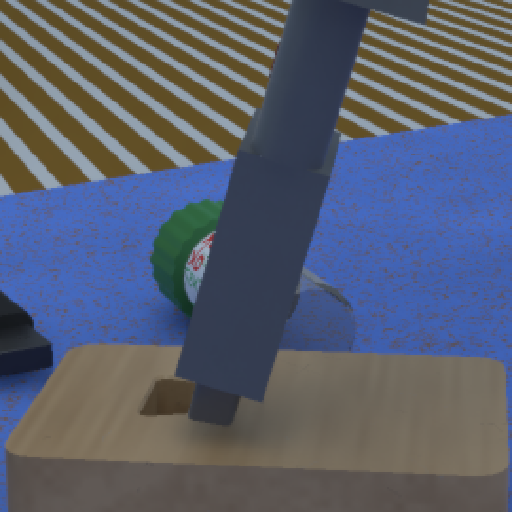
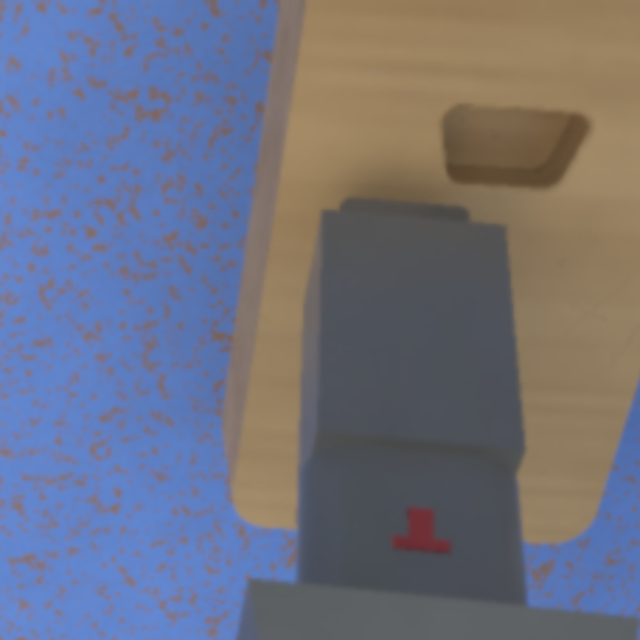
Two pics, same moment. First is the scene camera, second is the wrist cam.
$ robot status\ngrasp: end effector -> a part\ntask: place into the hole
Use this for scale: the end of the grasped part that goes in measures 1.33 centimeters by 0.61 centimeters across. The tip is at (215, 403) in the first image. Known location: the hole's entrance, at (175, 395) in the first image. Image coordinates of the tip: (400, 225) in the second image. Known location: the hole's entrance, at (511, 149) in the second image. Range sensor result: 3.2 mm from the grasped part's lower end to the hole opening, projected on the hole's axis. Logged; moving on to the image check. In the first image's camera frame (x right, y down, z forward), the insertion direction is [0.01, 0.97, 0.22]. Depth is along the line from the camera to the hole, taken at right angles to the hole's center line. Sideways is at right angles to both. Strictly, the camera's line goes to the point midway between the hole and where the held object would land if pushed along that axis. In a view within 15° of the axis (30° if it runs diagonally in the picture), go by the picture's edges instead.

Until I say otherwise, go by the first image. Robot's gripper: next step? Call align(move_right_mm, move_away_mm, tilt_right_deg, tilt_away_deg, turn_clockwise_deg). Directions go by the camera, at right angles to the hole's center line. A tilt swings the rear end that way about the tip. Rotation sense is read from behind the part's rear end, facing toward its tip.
align(-5.5, 11.6, -15, 8, 1)
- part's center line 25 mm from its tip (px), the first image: (263, 237)
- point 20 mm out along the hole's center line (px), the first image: (172, 259)
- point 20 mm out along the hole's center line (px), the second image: (557, 218)
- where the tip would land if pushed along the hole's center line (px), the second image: (395, 214)
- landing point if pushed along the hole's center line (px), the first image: (215, 426)
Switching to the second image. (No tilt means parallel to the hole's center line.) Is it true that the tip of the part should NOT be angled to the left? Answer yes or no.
no
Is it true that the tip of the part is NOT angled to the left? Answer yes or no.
yes
